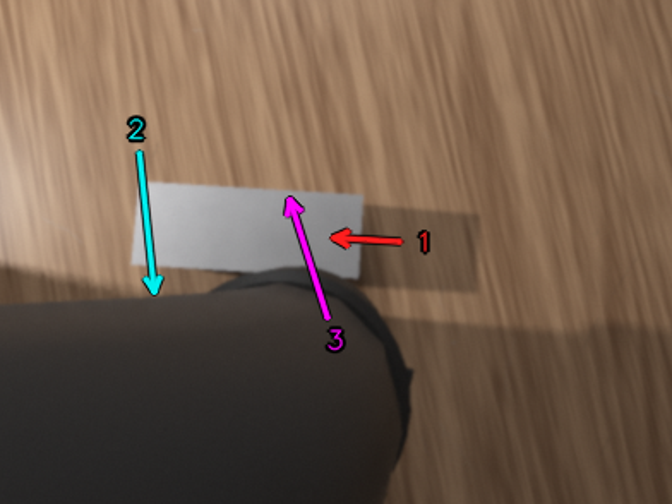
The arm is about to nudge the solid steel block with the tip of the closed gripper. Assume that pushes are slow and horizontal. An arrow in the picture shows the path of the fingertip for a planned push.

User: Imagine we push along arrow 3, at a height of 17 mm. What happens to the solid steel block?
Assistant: It slides, and turns counterclockwise by about 45° (seen from above).
